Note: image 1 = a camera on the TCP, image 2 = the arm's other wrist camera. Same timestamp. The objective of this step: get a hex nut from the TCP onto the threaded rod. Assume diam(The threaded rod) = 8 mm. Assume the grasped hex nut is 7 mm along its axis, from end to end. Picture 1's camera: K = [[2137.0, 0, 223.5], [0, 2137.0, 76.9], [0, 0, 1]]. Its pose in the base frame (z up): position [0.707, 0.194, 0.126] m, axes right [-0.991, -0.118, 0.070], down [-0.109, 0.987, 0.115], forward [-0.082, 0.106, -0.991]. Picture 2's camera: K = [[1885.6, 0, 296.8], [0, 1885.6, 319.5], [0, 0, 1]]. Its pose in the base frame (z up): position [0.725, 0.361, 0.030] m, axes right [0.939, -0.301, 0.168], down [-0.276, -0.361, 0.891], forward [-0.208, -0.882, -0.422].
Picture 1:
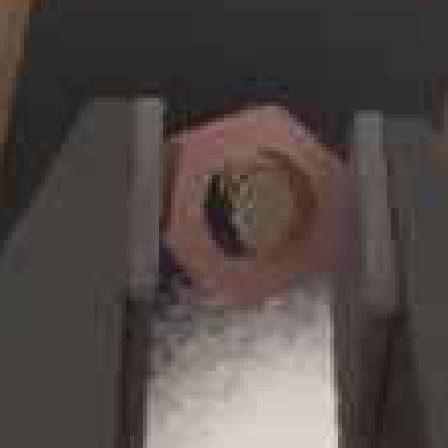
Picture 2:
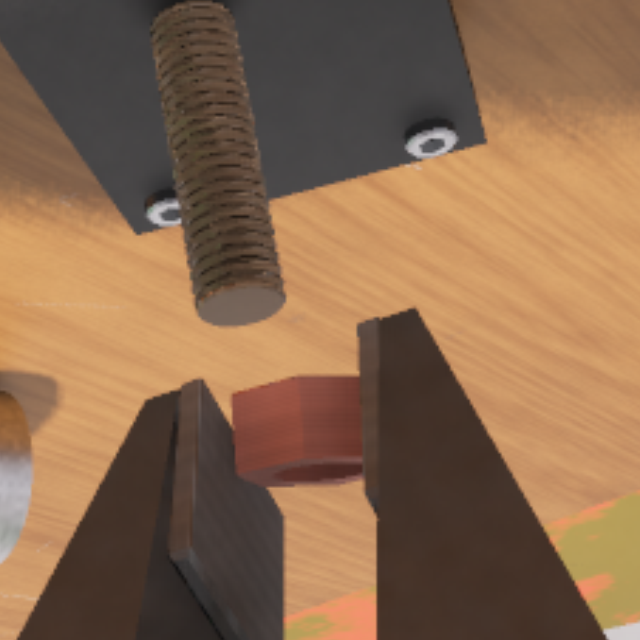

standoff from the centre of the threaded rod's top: 8.6 mm
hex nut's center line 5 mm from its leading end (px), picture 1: (254, 207)
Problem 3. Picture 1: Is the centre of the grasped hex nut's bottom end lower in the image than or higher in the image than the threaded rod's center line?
higher
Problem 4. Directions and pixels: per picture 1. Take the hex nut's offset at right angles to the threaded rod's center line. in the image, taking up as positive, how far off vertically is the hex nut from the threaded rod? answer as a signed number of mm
+2.3 mm
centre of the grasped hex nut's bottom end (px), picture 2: (315, 391)
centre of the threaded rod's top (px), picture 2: (241, 307)
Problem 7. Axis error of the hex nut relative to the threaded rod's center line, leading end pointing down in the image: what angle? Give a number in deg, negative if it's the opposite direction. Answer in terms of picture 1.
8
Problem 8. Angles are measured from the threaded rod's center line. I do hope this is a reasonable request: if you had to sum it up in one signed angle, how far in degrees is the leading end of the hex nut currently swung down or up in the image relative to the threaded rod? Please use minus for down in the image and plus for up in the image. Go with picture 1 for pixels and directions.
-8°
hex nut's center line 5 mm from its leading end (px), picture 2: (320, 450)
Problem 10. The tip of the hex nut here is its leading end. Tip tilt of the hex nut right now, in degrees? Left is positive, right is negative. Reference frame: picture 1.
+9°
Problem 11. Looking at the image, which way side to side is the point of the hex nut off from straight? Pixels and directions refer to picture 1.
Left
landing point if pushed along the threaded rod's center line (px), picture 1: (230, 186)
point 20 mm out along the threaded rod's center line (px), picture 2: (280, 529)
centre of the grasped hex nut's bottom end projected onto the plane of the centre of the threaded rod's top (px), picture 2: (298, 300)
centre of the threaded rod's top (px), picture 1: (285, 214)
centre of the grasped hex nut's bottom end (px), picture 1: (238, 205)
